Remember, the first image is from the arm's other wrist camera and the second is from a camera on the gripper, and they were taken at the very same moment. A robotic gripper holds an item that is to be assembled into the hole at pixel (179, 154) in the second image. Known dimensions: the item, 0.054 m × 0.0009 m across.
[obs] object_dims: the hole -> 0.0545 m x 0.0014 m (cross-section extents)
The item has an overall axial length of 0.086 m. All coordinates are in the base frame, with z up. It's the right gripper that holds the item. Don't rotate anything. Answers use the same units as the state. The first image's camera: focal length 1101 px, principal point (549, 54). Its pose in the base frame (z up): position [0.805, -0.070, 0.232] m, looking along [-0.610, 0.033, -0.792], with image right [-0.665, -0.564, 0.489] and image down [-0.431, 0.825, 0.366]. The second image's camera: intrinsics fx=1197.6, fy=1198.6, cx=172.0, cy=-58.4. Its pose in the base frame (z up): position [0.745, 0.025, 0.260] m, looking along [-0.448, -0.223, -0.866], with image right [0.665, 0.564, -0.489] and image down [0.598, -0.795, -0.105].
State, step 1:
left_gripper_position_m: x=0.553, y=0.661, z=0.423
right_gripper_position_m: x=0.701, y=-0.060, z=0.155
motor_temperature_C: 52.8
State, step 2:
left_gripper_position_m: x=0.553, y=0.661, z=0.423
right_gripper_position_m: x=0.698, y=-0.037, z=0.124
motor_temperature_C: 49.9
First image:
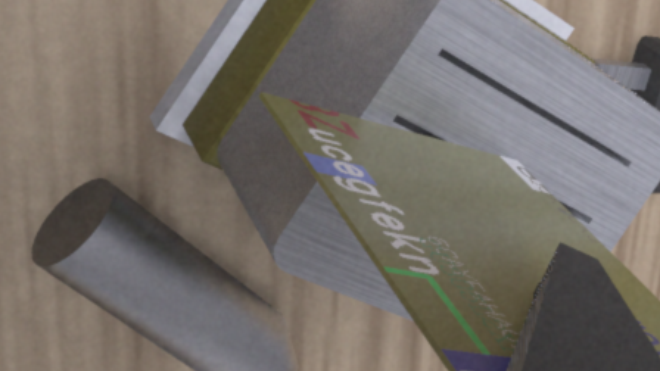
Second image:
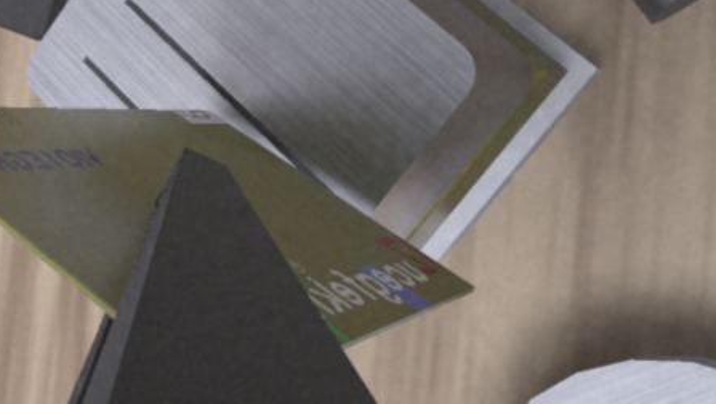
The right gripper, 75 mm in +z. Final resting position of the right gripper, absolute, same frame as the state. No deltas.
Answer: x=0.698, y=-0.037, z=0.199
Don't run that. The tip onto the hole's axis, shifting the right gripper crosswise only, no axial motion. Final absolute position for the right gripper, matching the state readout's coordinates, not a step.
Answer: x=0.671, y=-0.053, z=0.124
